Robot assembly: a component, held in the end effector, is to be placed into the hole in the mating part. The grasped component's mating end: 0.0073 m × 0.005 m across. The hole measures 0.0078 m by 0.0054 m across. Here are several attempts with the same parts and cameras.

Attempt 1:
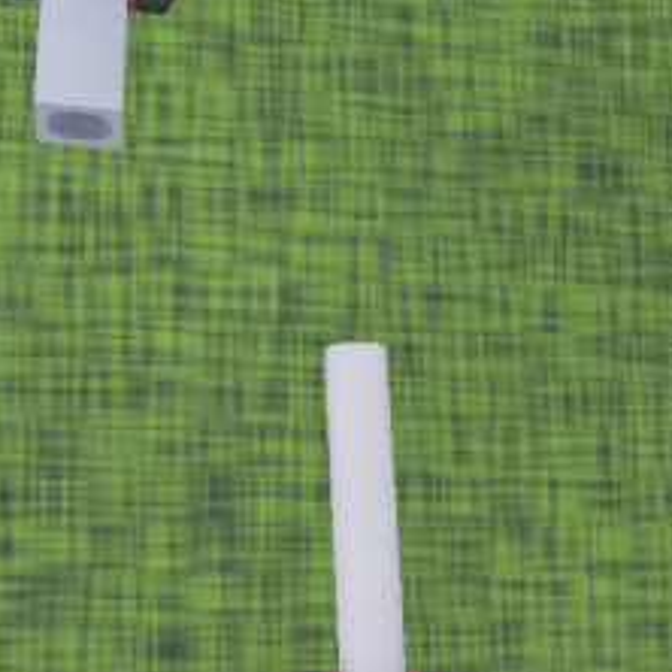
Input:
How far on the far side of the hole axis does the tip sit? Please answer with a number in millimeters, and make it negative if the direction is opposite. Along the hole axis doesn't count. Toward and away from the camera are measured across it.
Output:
4
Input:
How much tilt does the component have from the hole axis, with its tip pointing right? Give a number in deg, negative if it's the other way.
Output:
-1.7
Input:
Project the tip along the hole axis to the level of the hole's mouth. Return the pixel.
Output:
(351, 156)

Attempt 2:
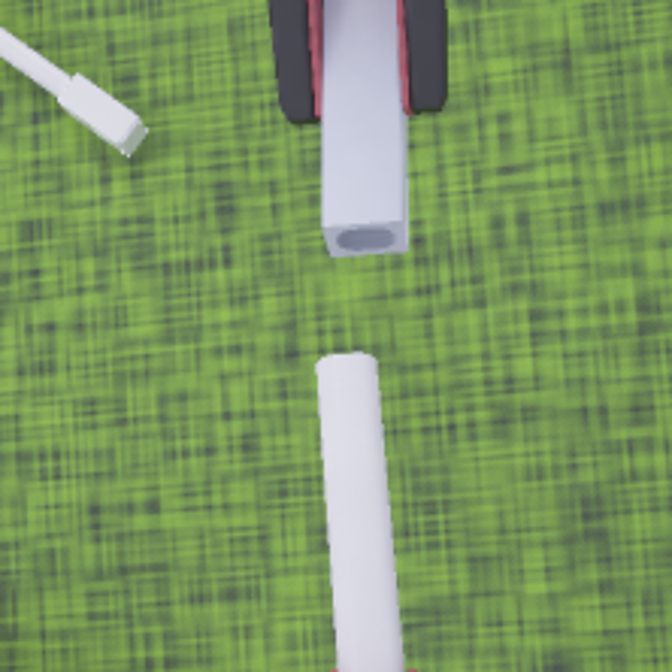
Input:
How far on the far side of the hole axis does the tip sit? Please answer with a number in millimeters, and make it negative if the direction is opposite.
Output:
-1
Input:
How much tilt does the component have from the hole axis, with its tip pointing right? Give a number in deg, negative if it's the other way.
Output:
-4.1
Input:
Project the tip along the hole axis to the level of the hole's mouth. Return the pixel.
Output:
(346, 235)

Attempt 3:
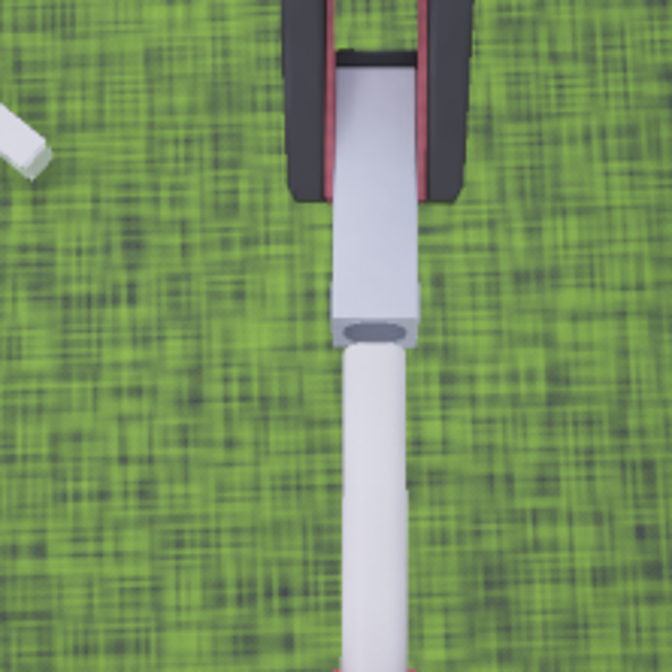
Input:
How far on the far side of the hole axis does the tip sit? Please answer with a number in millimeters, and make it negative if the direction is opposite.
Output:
0
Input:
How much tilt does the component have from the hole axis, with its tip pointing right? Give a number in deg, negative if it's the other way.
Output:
0.0
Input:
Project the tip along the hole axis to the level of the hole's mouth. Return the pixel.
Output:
(374, 333)

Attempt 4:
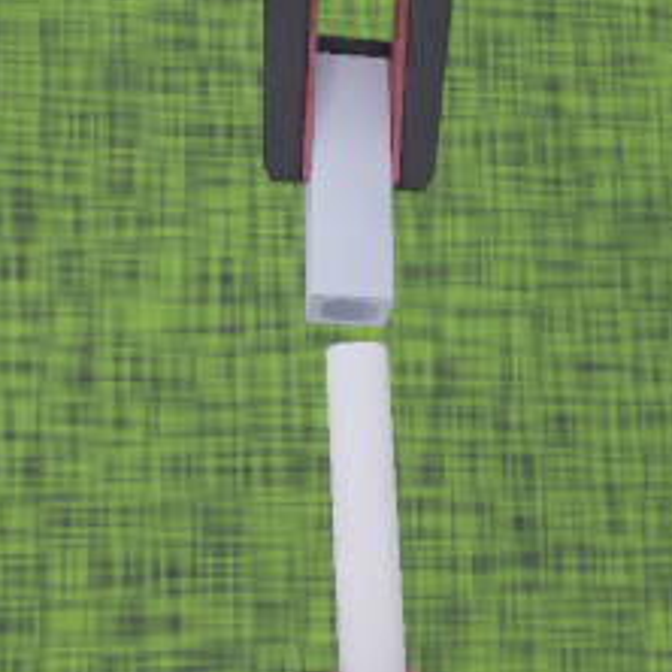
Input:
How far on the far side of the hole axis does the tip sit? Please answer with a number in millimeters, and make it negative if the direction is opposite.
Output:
-5
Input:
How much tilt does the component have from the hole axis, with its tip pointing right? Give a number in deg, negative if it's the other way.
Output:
-2.1
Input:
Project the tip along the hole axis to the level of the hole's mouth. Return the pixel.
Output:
(356, 292)

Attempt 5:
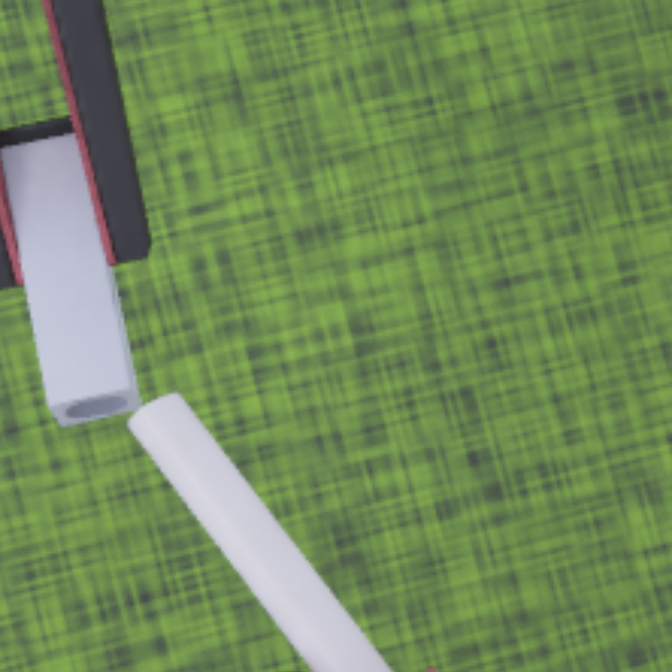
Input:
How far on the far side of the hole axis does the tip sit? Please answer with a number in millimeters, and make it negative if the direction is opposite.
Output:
-8
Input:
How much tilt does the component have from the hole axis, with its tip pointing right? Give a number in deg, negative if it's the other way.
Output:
-23.8
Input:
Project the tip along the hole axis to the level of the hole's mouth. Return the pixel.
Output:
(146, 373)

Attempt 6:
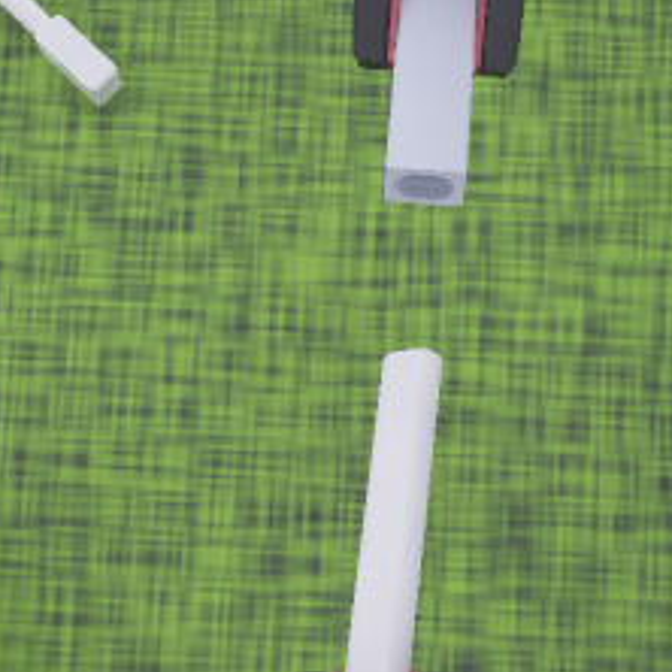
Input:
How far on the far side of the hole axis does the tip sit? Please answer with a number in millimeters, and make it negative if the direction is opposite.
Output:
-2
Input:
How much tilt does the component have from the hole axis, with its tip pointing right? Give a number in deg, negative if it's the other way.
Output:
2.1
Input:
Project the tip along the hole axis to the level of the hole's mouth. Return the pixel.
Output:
(426, 177)

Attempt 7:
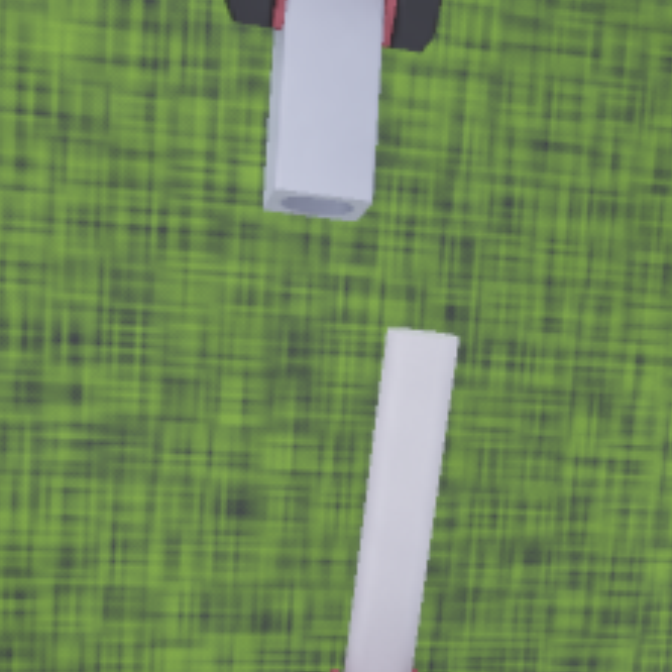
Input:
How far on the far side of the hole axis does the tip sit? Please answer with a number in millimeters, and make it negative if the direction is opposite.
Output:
-3
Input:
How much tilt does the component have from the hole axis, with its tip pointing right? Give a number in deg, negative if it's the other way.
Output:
3.5
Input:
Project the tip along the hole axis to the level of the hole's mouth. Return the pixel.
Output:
(430, 203)
